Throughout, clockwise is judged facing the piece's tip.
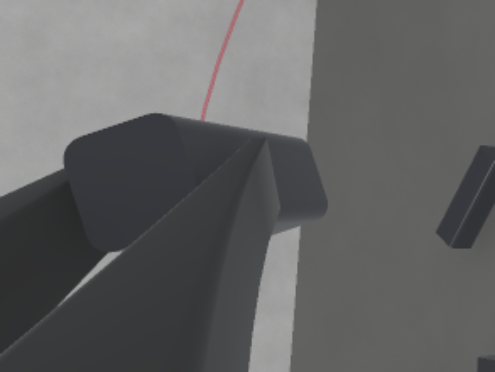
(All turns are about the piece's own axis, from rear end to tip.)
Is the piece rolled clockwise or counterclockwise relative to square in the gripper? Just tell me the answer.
clockwise
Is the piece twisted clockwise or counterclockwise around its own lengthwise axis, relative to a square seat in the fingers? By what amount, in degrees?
clockwise, 17 degrees
